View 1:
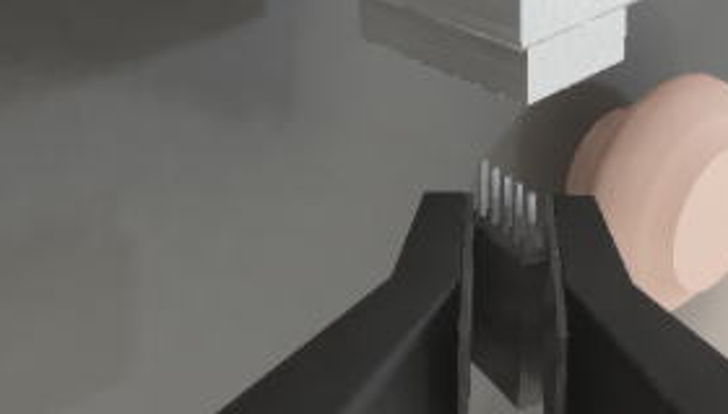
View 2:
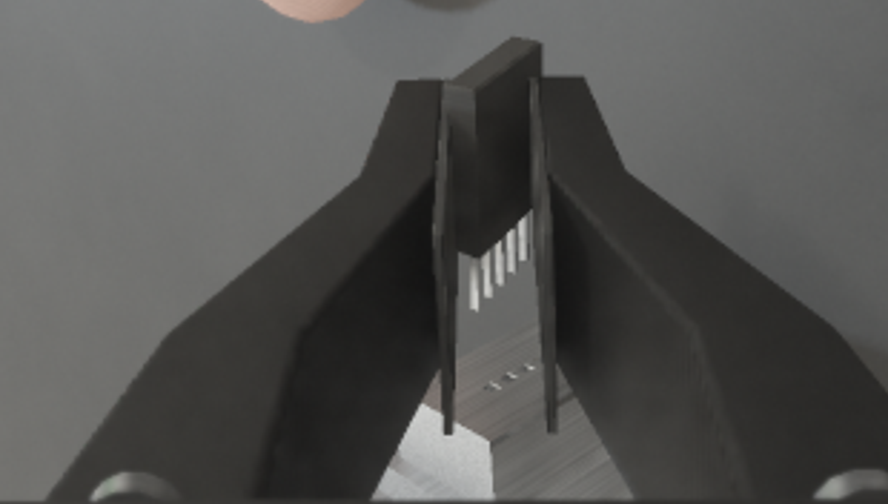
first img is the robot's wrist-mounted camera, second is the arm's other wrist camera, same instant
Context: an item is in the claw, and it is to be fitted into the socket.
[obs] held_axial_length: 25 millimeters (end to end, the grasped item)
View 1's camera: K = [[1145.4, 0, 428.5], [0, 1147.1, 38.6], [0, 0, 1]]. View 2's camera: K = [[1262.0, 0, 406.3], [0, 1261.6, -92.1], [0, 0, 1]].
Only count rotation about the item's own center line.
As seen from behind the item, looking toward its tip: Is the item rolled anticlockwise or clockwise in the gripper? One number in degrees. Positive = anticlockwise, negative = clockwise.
-30
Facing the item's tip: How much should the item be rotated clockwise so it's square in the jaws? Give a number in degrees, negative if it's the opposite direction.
30
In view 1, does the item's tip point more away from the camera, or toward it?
toward
